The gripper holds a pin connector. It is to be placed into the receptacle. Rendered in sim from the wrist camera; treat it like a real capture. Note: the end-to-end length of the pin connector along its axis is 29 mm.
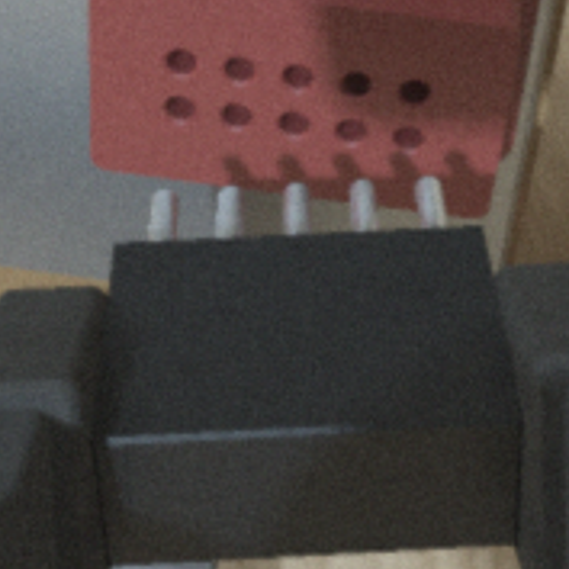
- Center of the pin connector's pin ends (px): (298, 220)
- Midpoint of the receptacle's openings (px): (295, 102)
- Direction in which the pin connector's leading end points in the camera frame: [-0.04, -0.50, 0.87]
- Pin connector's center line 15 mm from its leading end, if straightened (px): (271, 361)
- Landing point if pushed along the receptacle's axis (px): (321, 98)
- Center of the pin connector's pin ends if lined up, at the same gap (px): (270, 223)
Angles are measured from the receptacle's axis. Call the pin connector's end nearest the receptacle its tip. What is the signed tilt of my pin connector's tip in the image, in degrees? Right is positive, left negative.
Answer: -8°
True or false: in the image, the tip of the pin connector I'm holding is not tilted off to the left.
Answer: False
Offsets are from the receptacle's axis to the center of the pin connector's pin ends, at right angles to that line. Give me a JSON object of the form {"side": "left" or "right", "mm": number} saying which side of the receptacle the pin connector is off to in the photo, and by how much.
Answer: {"side": "right", "mm": 2.1}
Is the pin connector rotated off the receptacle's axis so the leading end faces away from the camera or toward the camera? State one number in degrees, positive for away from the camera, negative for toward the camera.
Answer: 6
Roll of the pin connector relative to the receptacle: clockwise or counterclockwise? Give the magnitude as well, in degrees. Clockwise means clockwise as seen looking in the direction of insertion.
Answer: 6° counterclockwise
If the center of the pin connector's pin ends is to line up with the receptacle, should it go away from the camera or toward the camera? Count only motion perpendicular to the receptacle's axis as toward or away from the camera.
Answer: Away
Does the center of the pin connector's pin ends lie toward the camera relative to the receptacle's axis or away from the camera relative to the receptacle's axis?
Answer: Toward
